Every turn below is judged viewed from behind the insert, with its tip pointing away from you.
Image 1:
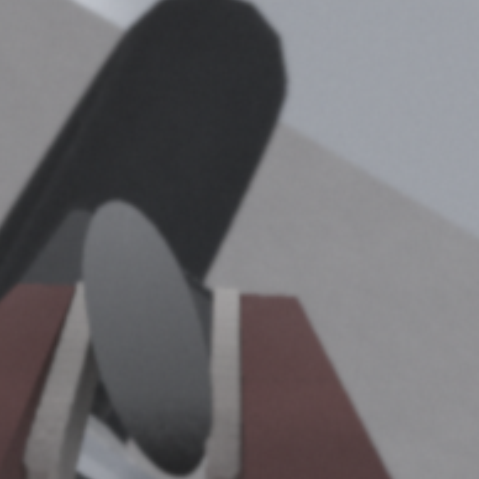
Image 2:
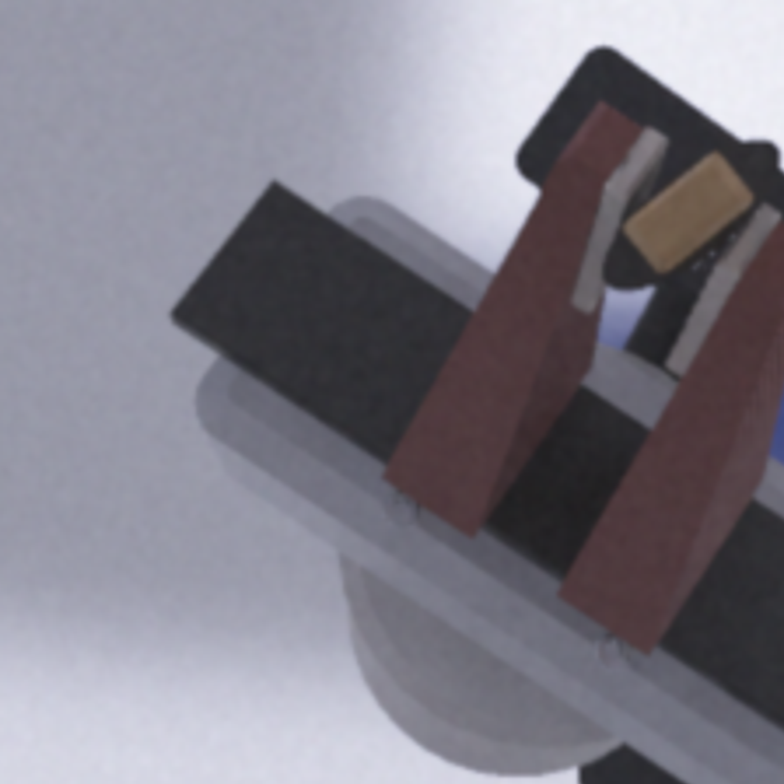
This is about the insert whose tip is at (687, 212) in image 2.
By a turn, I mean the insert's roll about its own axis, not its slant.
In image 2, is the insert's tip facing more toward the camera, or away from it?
toward
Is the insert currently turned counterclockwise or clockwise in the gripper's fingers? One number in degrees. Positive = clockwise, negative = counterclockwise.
-17.8
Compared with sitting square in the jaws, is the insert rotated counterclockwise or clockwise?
counterclockwise
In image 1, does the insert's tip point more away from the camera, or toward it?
away
